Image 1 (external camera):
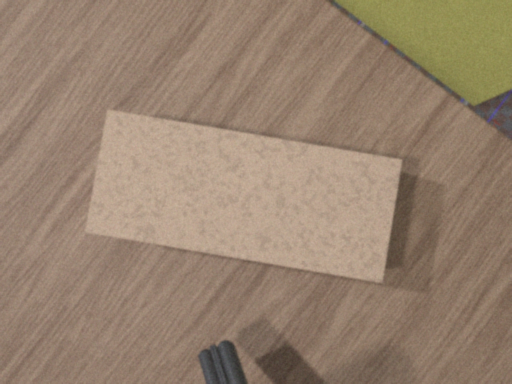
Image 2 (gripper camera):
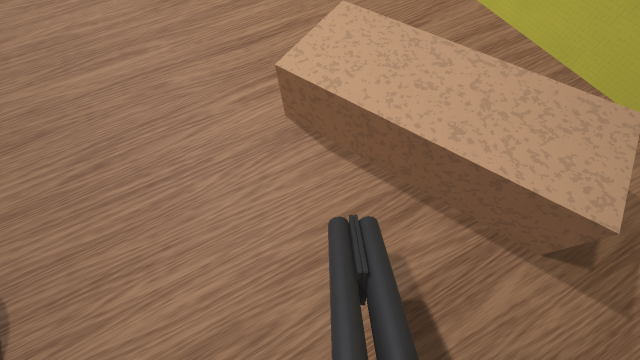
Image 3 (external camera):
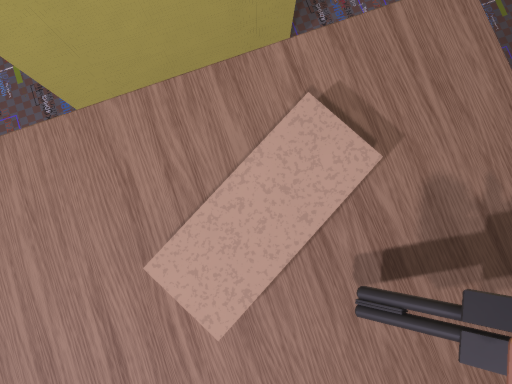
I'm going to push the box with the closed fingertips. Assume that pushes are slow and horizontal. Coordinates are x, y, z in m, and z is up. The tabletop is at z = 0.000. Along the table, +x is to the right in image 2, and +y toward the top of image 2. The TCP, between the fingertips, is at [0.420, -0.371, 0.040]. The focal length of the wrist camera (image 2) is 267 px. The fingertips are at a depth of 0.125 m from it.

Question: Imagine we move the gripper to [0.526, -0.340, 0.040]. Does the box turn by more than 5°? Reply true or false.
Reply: true

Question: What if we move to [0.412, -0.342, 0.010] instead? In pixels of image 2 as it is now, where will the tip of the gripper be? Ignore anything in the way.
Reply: [332, 197]

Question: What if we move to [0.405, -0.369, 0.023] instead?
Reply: [321, 235]

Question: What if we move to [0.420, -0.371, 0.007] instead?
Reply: [347, 245]
